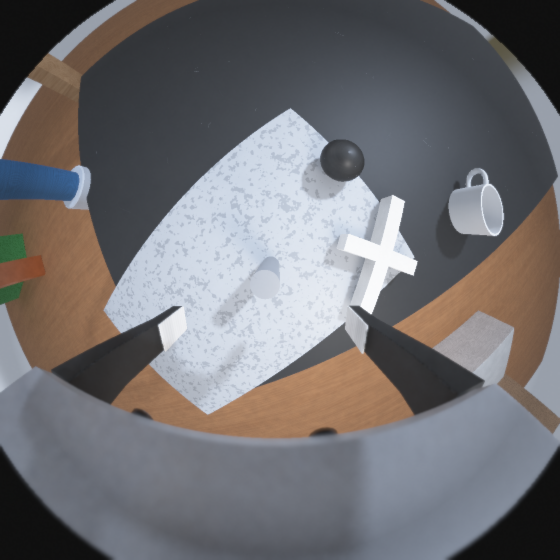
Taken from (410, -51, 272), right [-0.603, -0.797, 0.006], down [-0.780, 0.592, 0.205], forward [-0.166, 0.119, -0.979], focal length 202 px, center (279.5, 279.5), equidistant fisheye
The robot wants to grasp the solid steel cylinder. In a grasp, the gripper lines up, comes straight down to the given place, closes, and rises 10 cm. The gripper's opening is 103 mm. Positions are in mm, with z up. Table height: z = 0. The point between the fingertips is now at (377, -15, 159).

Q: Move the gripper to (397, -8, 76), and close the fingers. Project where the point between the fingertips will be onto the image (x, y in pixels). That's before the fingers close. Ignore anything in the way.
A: (251, 275)

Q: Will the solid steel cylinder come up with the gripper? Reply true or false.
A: true
